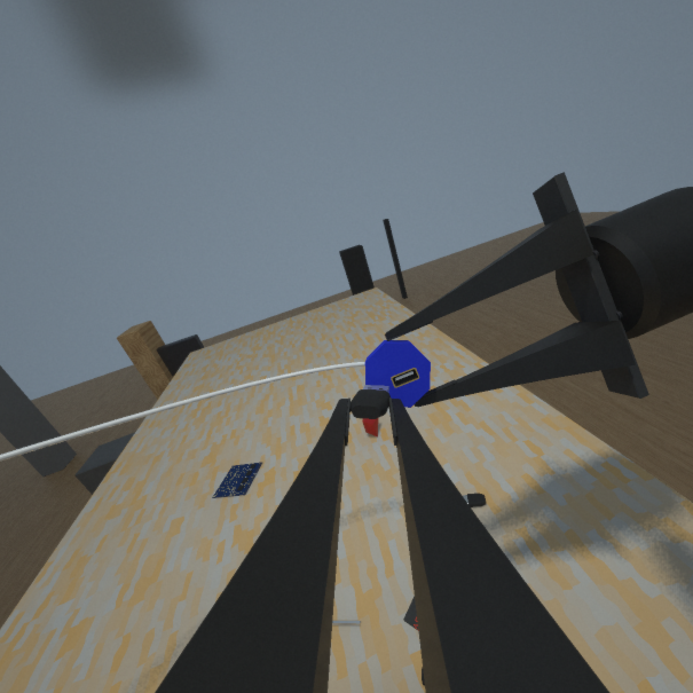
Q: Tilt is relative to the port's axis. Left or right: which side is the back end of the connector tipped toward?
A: Left
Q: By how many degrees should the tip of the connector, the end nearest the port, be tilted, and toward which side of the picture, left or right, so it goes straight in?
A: 7° to the left
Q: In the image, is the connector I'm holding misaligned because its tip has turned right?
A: Yes
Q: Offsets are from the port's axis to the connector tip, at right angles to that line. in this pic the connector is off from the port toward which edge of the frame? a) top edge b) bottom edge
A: b
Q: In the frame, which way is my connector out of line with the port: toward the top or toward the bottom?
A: bottom
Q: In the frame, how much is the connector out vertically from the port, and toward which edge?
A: 5.2 mm, toward the bottom edge
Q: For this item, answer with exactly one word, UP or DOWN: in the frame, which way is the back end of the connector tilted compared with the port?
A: DOWN
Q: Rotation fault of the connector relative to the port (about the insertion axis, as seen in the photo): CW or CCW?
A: CW
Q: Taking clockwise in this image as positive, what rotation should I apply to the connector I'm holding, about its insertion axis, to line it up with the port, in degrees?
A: -23°
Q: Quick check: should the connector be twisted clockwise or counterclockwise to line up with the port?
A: counterclockwise
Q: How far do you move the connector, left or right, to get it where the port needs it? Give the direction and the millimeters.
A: 14.0 mm right
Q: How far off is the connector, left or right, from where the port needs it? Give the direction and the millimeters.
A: 14.0 mm left
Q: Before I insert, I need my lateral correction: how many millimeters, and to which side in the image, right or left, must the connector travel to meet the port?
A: 14.0 mm, right
